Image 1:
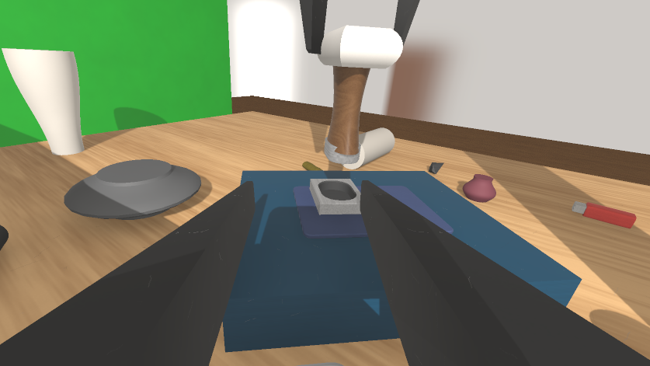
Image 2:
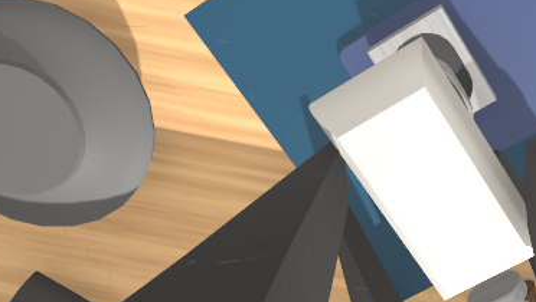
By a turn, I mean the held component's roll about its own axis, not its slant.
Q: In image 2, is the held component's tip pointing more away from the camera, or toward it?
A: away
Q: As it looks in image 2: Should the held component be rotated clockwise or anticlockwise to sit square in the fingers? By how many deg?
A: clockwise, 31 degrees
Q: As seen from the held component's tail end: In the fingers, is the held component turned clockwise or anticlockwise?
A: anticlockwise
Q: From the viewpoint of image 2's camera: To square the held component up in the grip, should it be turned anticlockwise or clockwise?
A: clockwise
